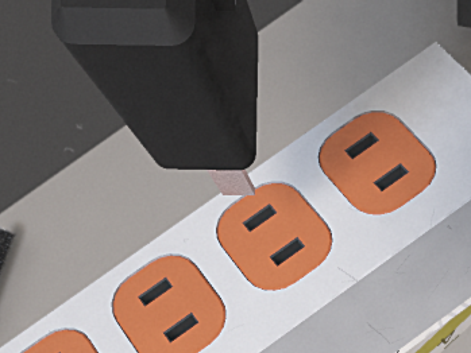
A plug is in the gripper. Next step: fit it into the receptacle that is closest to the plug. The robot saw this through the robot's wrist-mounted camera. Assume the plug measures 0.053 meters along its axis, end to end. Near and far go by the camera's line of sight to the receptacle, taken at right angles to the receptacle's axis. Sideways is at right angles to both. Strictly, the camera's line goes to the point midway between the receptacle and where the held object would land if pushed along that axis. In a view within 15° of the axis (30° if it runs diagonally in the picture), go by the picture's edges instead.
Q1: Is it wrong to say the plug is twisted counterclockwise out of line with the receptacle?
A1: Yes

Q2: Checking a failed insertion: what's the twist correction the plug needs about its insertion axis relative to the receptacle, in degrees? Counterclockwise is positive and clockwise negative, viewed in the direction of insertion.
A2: 38.4°

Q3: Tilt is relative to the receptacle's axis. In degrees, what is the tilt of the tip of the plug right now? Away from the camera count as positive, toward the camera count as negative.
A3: +15.7°

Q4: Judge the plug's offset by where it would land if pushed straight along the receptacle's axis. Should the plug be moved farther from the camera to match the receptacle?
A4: Yes

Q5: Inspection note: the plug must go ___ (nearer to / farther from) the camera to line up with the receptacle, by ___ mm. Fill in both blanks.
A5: Farther from, 7 mm

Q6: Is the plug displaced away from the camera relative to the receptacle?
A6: No

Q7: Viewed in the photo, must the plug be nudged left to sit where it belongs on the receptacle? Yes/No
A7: Yes

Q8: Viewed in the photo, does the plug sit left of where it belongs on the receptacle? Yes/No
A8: No
